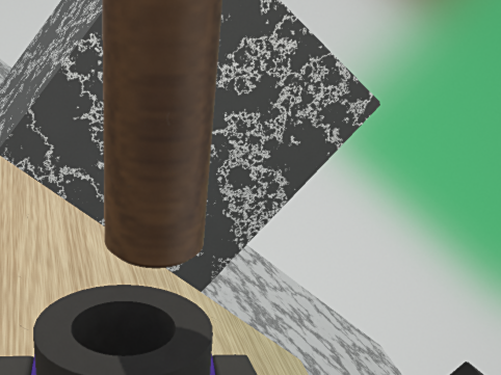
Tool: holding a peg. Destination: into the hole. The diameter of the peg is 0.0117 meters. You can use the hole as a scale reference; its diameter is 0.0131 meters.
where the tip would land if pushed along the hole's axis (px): [152, 324]
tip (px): [153, 247]
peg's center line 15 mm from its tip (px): [158, 124]
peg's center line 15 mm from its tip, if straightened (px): [156, 121]
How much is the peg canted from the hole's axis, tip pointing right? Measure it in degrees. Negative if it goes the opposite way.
-1
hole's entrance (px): [123, 326]
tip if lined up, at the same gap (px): [123, 249]
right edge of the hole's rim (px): [175, 327]
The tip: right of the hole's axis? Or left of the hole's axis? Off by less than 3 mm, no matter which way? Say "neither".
right
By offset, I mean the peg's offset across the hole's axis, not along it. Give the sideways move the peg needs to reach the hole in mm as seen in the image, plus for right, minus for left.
-4 mm
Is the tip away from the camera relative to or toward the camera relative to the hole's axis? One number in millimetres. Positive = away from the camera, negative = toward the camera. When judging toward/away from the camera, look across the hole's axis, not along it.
1
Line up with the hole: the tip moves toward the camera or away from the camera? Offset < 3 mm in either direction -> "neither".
neither
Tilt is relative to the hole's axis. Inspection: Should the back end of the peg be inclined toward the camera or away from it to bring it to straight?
The back end should be inclined 4° away from the camera.
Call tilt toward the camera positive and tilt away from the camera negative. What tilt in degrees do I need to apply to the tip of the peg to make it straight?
+4°
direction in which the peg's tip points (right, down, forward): [-0.03, 0.85, 0.53]
